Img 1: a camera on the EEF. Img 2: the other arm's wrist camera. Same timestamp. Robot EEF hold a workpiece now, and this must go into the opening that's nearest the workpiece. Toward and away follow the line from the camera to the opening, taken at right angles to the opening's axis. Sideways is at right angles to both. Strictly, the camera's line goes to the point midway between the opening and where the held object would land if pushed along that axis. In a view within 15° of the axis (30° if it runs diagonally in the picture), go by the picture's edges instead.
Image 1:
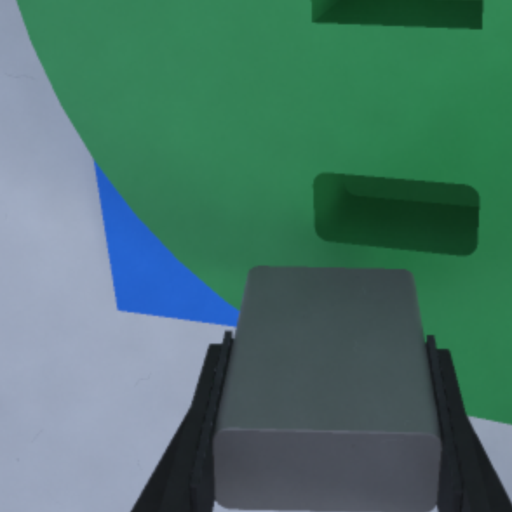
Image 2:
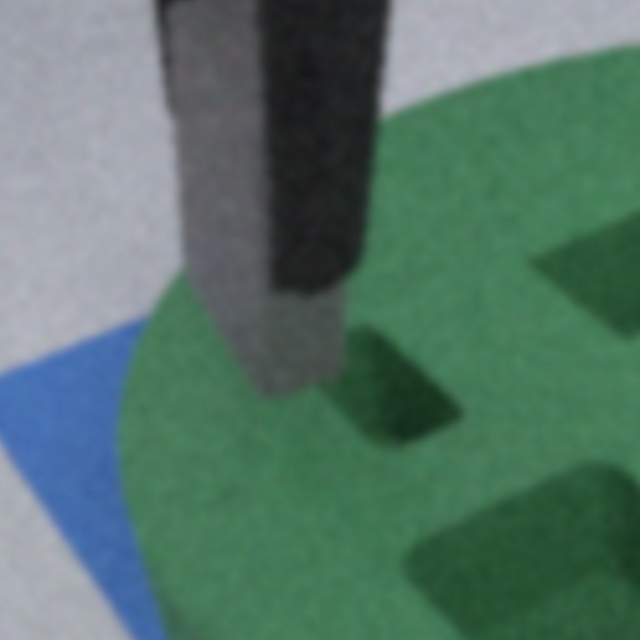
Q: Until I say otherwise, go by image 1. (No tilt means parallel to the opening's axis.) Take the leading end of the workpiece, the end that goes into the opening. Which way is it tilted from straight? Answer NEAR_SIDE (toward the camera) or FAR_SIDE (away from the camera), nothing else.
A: FAR_SIDE
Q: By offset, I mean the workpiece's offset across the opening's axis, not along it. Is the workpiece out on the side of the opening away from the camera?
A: Yes
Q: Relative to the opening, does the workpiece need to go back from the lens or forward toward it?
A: Forward toward the lens, 16.4 mm.
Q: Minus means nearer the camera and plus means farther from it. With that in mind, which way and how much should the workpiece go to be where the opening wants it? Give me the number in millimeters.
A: -16.4 mm
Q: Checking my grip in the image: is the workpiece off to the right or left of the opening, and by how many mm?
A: Left, 3.4 mm
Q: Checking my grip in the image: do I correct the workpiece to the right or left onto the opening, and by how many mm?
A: Right, 3.4 mm
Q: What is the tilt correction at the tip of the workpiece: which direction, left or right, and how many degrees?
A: Right, 13°
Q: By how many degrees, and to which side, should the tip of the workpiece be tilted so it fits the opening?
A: 13° to the right
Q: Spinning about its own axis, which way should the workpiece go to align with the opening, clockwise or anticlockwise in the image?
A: It should go anticlockwise.
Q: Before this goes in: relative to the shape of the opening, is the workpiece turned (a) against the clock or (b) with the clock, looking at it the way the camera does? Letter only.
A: b
